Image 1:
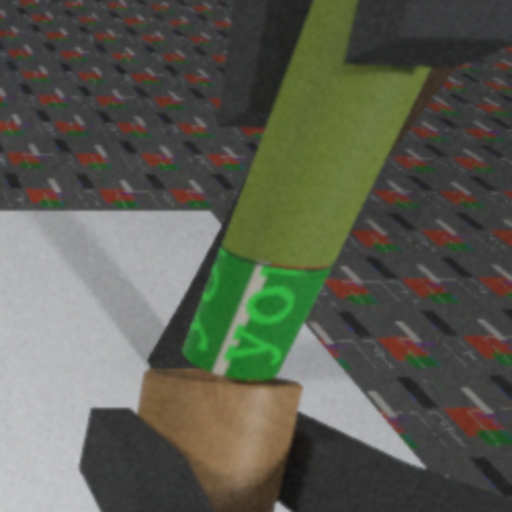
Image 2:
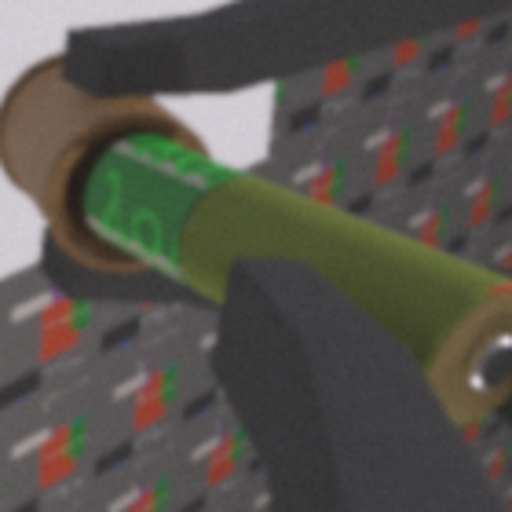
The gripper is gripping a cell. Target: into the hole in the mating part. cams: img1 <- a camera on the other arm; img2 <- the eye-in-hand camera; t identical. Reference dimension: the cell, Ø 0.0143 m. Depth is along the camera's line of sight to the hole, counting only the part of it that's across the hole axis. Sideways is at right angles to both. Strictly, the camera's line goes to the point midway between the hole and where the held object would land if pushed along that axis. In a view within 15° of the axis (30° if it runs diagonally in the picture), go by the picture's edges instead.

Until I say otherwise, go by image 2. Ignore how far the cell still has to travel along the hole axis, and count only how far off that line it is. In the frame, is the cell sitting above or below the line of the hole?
Above
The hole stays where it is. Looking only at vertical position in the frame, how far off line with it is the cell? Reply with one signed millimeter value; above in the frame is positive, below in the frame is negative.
+1.6 mm
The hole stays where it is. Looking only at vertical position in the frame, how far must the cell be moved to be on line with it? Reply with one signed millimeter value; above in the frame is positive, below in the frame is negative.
-1.6 mm
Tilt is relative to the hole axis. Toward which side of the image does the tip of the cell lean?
Left
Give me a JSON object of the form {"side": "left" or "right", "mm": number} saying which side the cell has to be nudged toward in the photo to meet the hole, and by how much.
{"side": "right", "mm": 0.8}
